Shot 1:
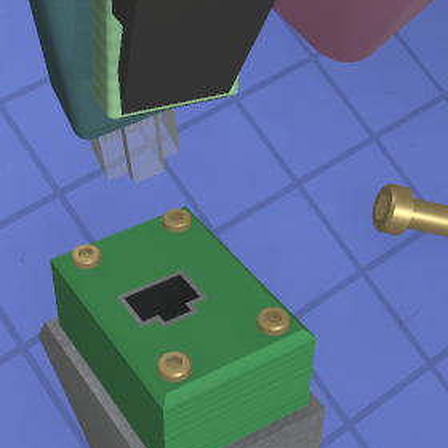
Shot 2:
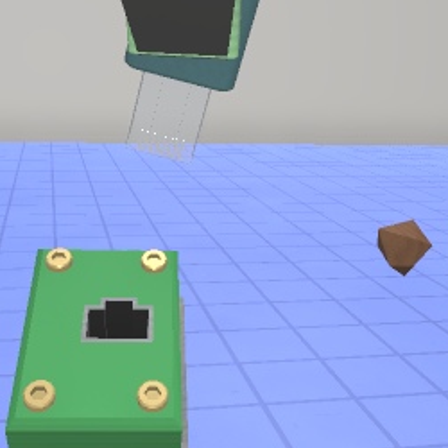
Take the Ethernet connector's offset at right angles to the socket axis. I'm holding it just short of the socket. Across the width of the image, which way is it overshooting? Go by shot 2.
To the right.

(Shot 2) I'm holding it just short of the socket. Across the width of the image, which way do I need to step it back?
To the left.

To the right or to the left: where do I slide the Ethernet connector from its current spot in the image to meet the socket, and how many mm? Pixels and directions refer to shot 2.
To the left, 7.4 mm

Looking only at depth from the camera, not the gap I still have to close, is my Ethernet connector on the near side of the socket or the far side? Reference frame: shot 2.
It's on the far side.

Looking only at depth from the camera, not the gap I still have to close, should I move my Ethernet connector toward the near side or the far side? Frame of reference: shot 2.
Toward the near side.

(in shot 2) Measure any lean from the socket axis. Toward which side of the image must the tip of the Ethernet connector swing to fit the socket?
Right

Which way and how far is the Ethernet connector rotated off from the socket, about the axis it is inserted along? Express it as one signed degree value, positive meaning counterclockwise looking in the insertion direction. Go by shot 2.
-8°

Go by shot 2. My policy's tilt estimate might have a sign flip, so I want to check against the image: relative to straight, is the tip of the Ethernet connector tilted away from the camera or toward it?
The tip is tilted toward the camera.

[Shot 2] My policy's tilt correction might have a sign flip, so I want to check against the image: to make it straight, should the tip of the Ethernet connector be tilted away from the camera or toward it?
The tip should be tilted away from the camera.
